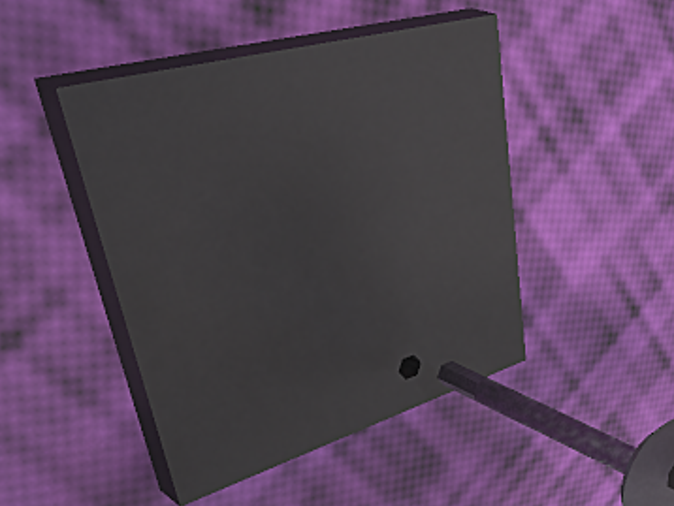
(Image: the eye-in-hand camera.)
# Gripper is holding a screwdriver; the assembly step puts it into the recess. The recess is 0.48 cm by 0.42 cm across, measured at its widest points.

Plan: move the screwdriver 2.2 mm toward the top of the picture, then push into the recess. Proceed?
Not yet. That move goes the wrong way. Move the screwdriver 2.2 mm toward the bottom of the picture. Then slide it straight in.

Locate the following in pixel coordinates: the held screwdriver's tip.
[446, 372]

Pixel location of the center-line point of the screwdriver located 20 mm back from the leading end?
[524, 410]

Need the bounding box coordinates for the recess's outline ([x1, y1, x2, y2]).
[398, 355, 420, 379]

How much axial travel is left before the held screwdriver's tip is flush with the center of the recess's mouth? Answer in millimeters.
9.3 mm

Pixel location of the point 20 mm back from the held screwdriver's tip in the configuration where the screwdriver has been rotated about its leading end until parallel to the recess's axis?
[520, 412]

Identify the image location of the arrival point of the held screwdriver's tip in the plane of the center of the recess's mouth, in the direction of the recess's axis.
[415, 355]

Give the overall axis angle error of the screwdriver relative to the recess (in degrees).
3
